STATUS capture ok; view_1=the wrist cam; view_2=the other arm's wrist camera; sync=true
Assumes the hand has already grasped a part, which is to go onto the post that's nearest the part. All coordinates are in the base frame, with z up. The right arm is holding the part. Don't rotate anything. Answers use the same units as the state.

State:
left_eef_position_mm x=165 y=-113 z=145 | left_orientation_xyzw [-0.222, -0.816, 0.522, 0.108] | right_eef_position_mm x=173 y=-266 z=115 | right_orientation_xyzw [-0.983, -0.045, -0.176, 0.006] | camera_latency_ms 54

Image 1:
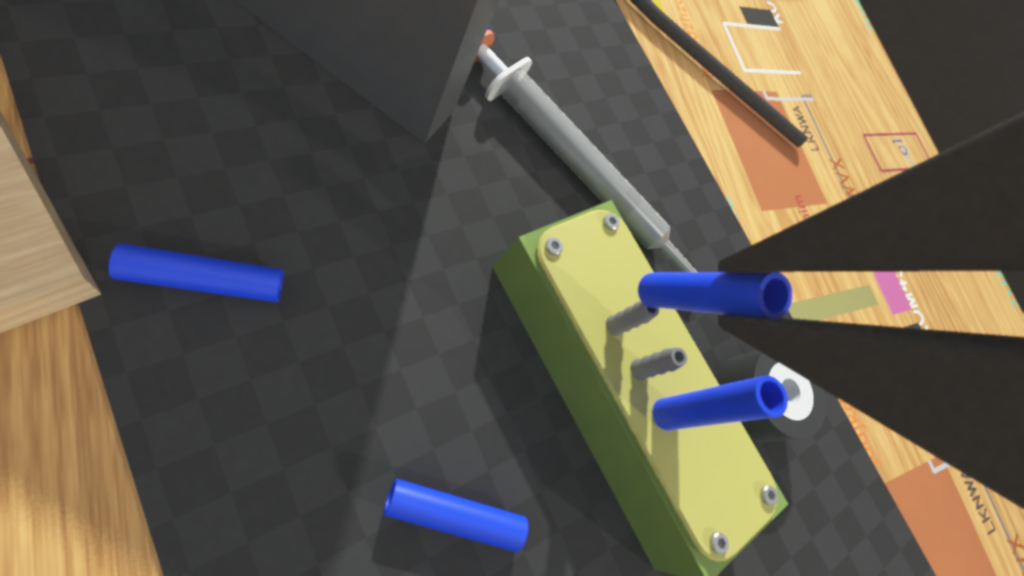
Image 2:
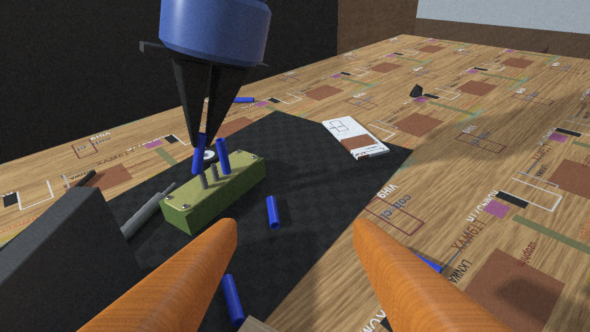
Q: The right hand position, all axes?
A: x=173 y=-266 z=115

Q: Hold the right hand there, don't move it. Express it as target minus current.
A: x=0 y=0 z=0
